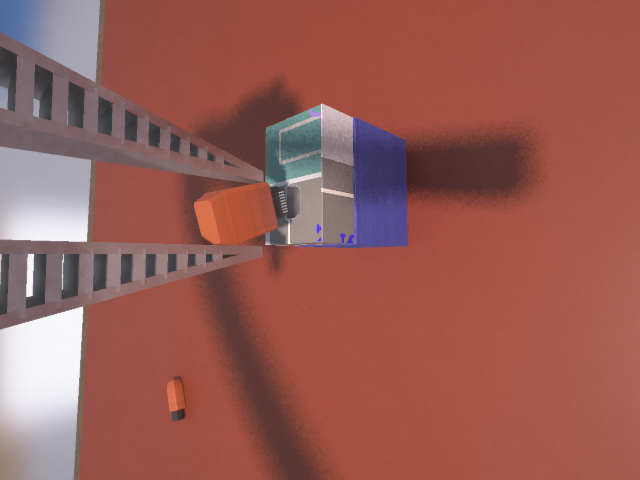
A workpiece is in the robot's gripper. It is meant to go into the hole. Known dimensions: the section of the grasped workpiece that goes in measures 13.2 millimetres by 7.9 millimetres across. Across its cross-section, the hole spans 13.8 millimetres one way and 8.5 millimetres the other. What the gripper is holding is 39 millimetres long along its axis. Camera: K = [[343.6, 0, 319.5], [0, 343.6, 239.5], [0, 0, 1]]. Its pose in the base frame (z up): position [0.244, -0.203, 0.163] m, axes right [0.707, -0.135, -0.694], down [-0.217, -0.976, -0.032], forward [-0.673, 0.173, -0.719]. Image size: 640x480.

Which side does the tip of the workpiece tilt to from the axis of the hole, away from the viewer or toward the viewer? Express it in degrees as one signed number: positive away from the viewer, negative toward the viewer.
16
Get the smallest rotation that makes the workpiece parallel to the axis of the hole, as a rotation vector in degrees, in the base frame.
[-20, -9, 0]
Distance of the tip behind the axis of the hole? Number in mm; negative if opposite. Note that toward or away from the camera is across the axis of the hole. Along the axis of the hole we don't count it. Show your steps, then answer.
Tip at [278, 202], hole at [293, 201]
Gap along the axis ≈ 7.7 mm
Pushed straight in, it lands at [292, 204]
Its miss has a component of 0.1 px away from the viewer
Scale that way ≈ 1.53 px/mm
Offset = 0.1 / 1.53 = 0.1 mm
Final answer: 0.1
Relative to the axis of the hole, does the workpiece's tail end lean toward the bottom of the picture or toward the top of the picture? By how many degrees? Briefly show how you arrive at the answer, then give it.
Tip at [278, 202]
30 mm back along its center line: [226, 217]
If it were straight, that would be at [212, 192]
The difference has a component of 22.0 px toward the bottom of the picture
At about 2.89 px/mm, that's 22.0 / 2.89 = 7.6 mm
Its tail end leans asin(7.6 / 30) = 15° that way, so its tip points toward the top of the picture
Final answer: Down, 15°
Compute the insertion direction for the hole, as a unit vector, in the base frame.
[0.00, 0.00, -1.00]
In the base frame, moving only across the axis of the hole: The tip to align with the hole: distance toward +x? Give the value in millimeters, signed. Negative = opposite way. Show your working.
Move toward the bottom of the picture ≈ -0.9 mm, along [-0.38, -0.93, 0.00]
Move away from the viewer ≈ -0.1 mm, along [-0.93, 0.38, 0.00]
x: -0.9 × -0.38 + -0.1 × -0.93 = 0.4 mm
Final answer: 0.4
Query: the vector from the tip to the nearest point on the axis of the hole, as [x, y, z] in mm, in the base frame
[0.4, 0.8, 0.0]
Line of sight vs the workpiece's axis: 38°
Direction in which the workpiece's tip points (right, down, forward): [0.50, -0.26, 0.83]
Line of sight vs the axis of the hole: 49°
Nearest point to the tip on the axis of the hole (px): [279, 199]
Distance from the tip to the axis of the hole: 0.9 mm
